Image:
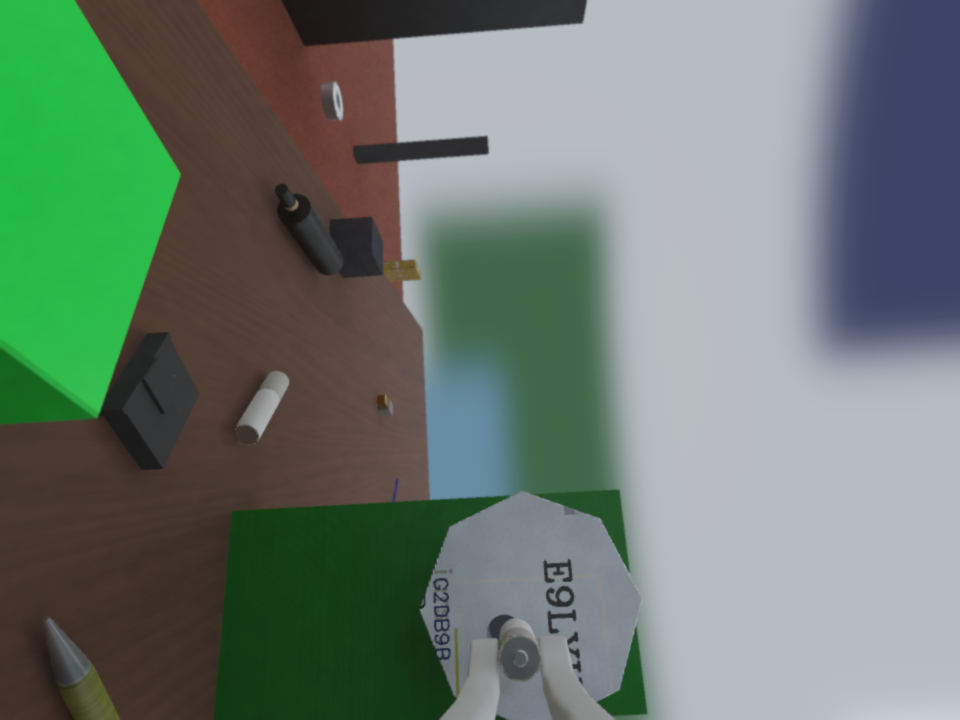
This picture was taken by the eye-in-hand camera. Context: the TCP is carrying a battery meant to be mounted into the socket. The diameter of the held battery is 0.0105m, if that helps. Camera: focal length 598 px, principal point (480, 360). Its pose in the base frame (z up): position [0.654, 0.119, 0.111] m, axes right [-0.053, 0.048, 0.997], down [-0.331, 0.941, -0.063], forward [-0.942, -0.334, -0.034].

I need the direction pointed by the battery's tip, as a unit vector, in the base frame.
[-1.00, -0.01, -0.02]

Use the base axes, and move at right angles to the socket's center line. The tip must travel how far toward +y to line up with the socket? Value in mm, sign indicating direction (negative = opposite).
-0.2

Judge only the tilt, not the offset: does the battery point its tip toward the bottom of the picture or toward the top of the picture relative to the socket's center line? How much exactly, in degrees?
up, 1 degree

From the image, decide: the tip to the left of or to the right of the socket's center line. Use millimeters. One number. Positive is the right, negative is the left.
3.8

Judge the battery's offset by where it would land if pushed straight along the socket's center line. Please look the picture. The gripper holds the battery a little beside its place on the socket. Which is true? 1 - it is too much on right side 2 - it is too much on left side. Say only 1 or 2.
1

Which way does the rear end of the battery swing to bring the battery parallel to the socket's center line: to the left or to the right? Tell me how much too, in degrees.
left, 1 degree

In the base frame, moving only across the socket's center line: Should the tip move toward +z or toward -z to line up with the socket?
-z

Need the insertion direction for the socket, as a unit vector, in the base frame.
[-1.00, 0.00, 0.00]

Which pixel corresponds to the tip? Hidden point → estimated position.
(516, 636)

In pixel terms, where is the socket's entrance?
(504, 633)

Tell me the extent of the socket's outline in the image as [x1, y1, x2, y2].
[486, 614, 522, 653]

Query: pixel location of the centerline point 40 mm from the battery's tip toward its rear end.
(519, 655)

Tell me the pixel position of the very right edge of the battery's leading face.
(532, 636)

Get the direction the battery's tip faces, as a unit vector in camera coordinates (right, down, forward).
[0.04, 0.32, 0.95]

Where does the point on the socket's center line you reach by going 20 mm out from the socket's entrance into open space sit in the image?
(503, 640)

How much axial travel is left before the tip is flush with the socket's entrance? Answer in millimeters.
Can't tell exactly when looking along the axis: about 5 to 27 mm. A side view would help.

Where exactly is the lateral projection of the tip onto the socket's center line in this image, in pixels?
(504, 636)

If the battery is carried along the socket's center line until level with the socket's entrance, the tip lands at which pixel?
(516, 634)
